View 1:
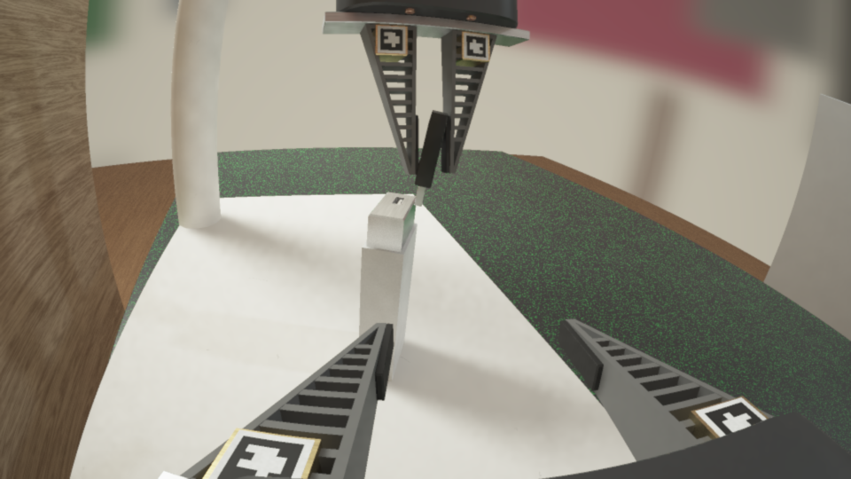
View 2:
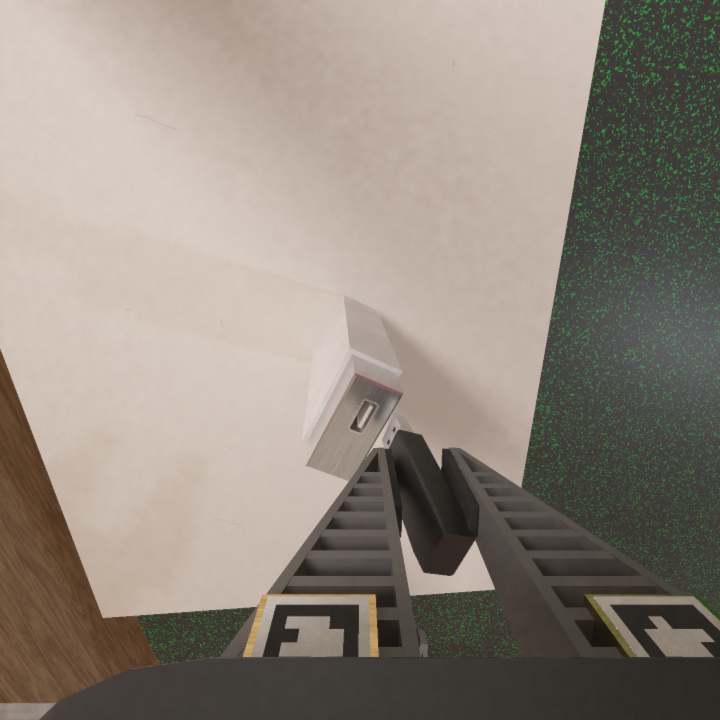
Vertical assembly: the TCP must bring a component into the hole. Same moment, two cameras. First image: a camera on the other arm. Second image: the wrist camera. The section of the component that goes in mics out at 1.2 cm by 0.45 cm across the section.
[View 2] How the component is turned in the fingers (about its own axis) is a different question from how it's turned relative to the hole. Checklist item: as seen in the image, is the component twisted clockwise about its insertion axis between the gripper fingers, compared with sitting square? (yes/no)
Yes
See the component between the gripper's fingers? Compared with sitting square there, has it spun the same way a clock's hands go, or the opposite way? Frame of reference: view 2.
It has spun the same way as a clock's hands, by 21°.
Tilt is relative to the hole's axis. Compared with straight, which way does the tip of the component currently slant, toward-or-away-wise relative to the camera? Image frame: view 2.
Toward the camera
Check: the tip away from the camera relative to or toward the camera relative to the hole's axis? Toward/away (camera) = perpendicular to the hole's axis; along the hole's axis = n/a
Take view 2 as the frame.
away
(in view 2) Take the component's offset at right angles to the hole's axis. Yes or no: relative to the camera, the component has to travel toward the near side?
Yes
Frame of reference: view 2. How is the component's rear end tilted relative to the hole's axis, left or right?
right
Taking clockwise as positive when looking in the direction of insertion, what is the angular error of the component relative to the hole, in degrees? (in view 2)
-6°
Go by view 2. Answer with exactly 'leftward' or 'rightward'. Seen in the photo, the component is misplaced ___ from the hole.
rightward
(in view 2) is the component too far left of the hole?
no
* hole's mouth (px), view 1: (398, 200)
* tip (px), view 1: (418, 202)
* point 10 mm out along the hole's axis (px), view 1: (399, 184)
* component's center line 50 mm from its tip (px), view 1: (438, 119)
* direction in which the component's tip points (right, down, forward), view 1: [-0.22, 0.88, 0.41]
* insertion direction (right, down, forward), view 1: [-0.11, 0.90, 0.41]
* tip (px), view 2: (393, 428)
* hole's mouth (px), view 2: (363, 417)
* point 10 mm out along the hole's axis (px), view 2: (365, 432)
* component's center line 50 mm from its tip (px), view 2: (442, 542)
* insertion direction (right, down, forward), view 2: [-0.07, -0.37, 0.93]
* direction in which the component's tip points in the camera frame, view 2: [-0.17, -0.40, 0.90]
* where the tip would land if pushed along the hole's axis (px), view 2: (393, 427)
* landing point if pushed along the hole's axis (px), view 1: (418, 203)
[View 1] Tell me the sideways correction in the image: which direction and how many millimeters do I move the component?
Left, 11.8 mm
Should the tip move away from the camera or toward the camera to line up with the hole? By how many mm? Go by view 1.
away, 1.2 mm
